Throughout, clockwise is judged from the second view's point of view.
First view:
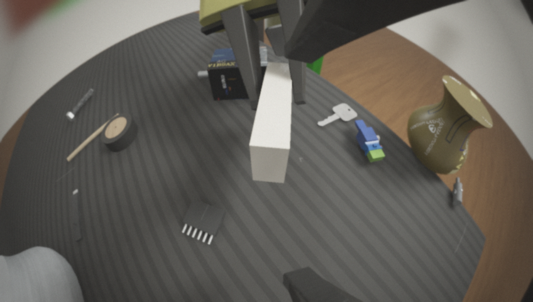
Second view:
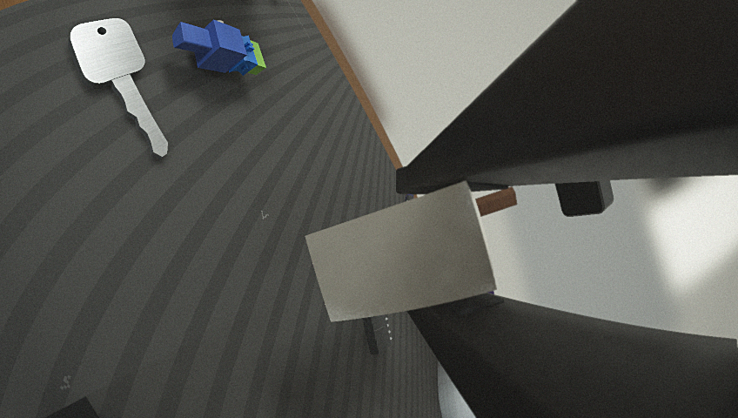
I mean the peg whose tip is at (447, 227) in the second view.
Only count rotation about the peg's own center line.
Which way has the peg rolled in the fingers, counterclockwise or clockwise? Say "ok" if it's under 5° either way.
Counterclockwise

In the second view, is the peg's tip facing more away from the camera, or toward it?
Away

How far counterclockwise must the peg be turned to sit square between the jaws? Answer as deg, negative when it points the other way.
-18
